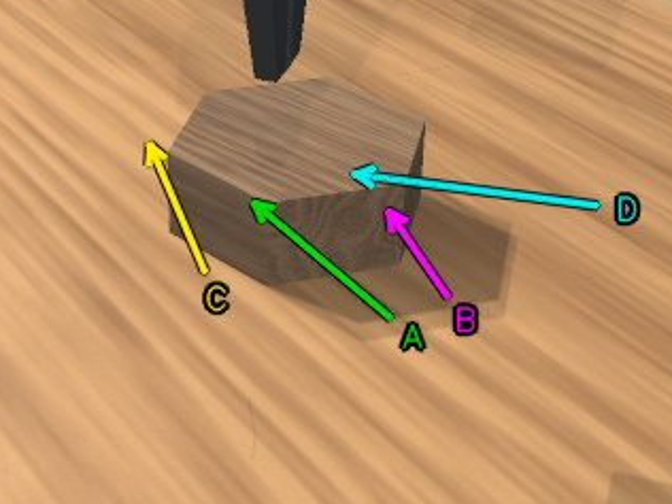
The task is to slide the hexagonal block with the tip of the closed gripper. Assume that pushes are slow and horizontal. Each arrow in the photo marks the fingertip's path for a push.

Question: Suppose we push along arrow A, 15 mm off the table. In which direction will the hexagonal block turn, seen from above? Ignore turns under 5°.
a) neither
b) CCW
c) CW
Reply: c
